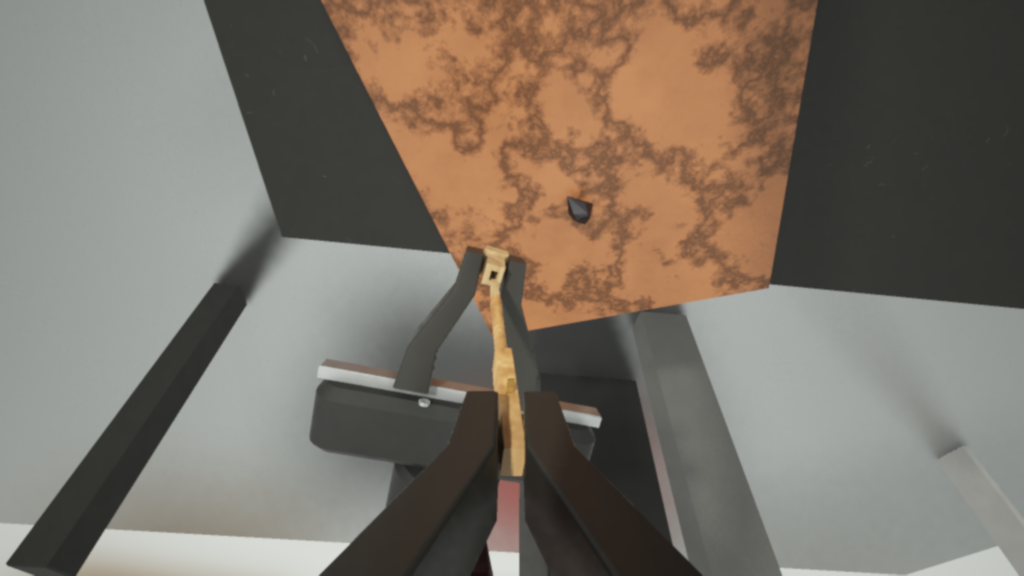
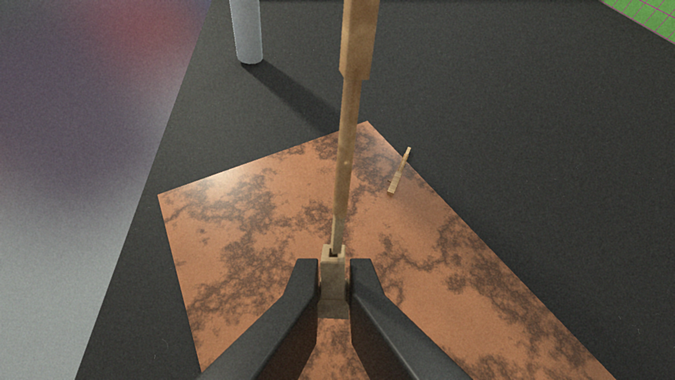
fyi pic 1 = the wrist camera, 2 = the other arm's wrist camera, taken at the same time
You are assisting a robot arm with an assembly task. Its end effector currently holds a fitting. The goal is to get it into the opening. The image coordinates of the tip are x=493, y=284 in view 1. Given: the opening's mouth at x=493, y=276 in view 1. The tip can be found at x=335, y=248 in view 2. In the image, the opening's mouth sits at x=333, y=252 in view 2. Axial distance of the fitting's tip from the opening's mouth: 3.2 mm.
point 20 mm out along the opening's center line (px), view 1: x=493, y=293
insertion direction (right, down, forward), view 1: [-0.03, -0.33, 0.94]
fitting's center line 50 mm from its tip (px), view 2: x=353, y=71
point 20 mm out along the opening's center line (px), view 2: x=332, y=196
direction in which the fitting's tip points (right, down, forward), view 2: [-0.07, 0.82, 0.56]
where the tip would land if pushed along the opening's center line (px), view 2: x=335, y=257
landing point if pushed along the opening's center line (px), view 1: x=493, y=281

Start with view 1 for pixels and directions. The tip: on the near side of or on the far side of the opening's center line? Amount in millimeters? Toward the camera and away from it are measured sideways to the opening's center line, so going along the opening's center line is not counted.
far side, 2.2 mm

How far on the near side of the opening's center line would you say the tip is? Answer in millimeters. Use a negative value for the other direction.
-2.2

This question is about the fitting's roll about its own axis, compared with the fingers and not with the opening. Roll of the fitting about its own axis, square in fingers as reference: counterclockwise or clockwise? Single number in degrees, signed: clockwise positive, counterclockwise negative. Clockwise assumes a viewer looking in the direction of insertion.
7

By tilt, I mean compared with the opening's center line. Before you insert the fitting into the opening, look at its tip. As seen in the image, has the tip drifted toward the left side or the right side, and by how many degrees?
The left side, 3 degrees

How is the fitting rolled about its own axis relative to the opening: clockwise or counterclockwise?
counterclockwise

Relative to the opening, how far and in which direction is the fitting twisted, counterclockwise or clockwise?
It's twisted 11° counterclockwise.

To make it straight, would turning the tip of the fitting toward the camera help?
No

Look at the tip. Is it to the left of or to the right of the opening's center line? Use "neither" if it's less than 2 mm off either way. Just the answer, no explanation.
neither
